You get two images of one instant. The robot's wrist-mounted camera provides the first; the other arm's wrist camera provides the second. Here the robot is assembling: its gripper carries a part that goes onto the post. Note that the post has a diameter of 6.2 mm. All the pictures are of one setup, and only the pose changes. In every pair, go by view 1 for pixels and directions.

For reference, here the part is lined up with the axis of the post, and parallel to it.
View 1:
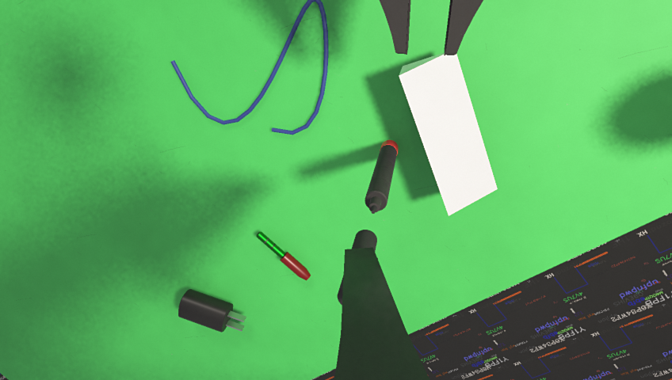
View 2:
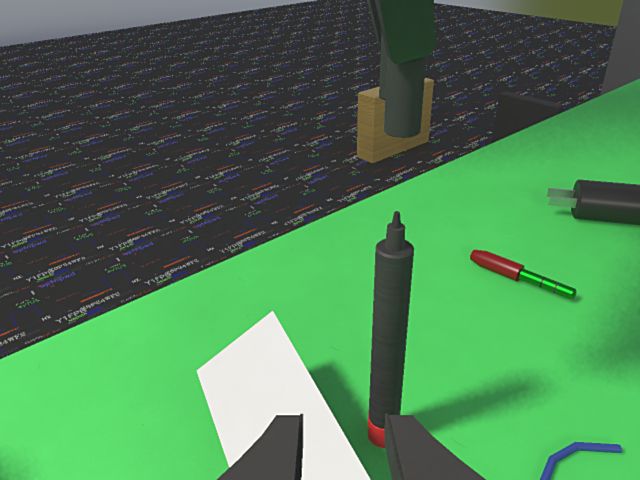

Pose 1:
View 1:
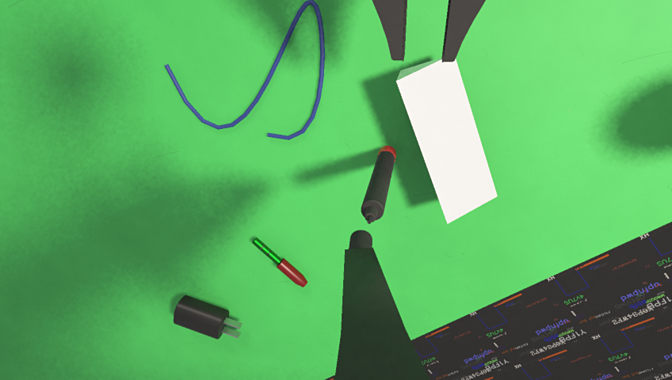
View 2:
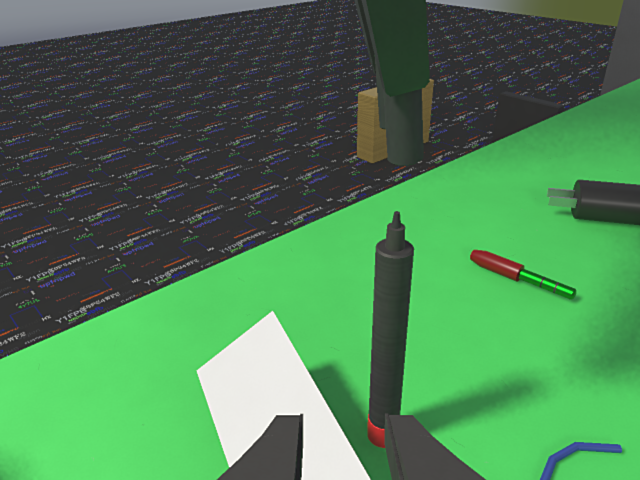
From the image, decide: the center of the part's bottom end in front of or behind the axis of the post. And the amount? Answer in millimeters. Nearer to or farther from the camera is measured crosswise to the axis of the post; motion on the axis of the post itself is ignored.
In front, 1.2 mm
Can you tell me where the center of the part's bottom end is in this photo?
(361, 239)
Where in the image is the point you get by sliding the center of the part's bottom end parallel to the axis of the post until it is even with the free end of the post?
(366, 219)

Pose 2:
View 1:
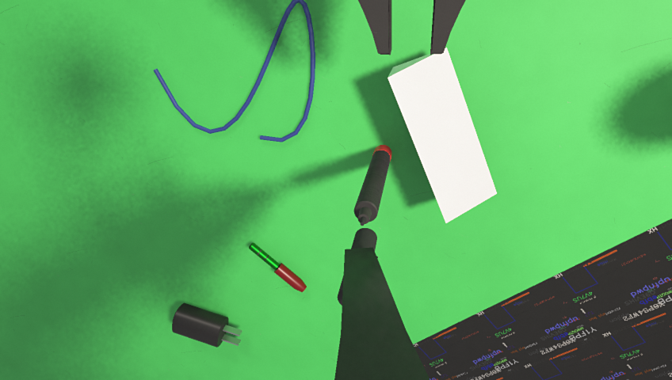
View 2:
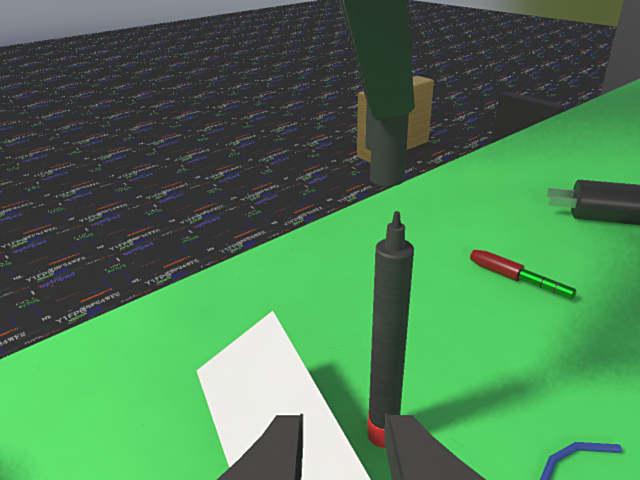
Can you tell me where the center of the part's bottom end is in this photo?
(366, 237)
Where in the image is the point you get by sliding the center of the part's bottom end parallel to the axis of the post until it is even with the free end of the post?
(369, 225)

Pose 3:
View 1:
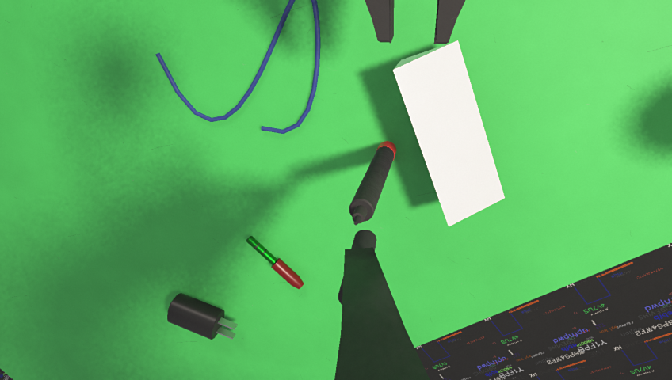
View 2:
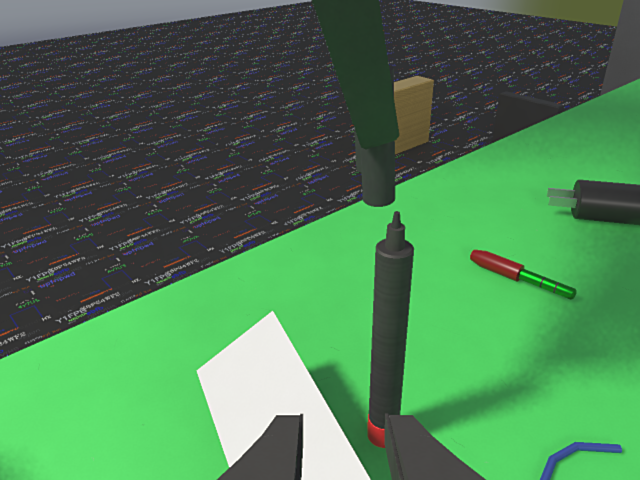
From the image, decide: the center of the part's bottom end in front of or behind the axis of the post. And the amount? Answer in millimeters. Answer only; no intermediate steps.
Behind, 5.1 mm
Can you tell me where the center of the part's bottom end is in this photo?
(365, 238)
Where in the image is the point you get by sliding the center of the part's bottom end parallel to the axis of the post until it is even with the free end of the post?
(365, 237)

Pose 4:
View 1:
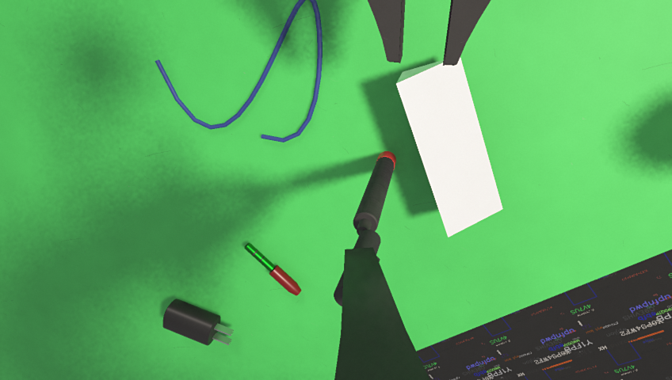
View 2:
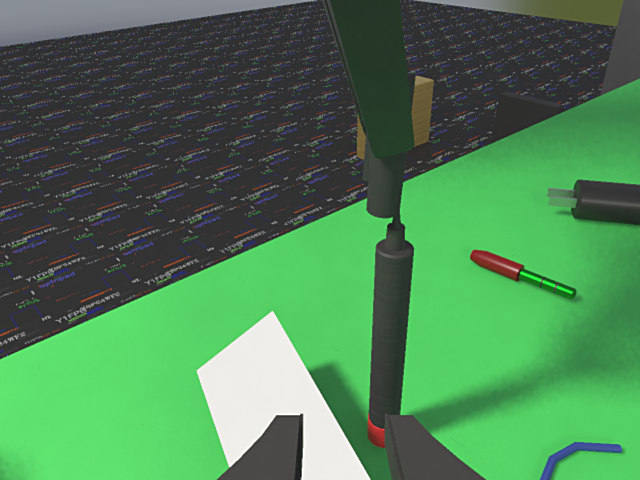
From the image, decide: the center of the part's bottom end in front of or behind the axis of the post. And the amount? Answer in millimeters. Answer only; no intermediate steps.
In front, 1.1 mm
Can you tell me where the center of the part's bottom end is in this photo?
(369, 239)
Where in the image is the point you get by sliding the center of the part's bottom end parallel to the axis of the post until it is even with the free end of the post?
(370, 238)
